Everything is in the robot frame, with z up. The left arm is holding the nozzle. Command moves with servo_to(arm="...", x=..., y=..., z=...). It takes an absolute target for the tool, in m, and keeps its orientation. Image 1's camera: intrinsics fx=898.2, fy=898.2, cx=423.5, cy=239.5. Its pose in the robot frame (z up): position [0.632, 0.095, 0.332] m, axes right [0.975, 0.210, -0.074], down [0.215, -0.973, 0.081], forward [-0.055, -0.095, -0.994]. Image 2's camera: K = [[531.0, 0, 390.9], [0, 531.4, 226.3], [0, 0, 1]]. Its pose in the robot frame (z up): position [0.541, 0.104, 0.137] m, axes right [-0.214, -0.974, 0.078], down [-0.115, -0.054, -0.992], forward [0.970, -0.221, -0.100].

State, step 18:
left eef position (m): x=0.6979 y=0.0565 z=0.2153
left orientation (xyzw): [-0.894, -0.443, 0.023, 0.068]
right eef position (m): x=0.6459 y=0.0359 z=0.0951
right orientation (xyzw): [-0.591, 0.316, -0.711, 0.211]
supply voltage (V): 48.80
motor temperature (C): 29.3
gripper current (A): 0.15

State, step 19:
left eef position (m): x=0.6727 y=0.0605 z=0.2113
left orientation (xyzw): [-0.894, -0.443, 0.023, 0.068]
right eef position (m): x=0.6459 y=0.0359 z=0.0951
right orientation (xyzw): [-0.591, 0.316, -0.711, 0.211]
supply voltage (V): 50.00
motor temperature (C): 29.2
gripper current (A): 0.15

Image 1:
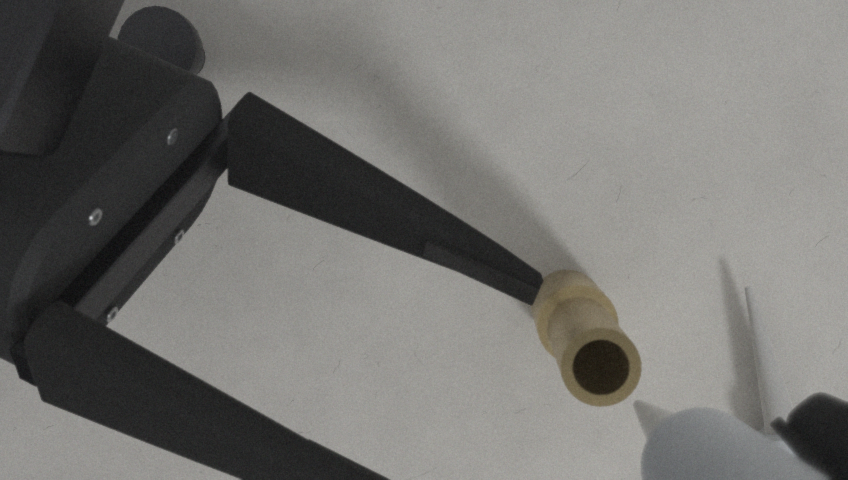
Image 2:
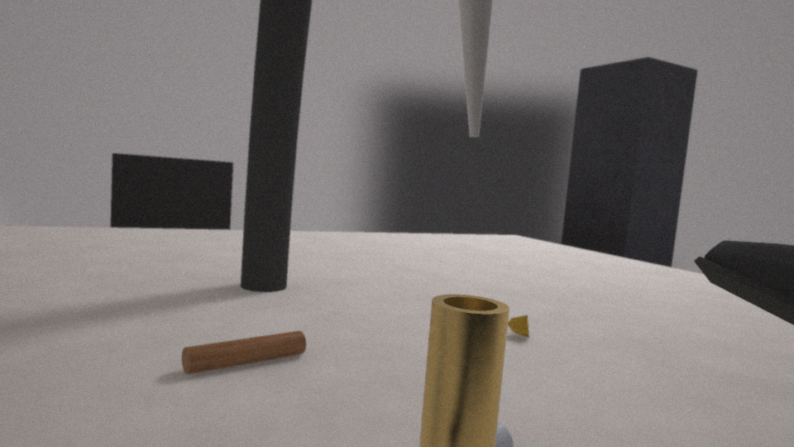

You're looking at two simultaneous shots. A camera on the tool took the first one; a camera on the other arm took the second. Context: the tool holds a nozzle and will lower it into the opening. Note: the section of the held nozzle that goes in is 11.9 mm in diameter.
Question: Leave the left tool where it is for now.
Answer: servo_to(arm="left", x=0.6727, y=0.0605, z=0.2113)

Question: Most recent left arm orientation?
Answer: [-0.894, -0.443, 0.023, 0.068]
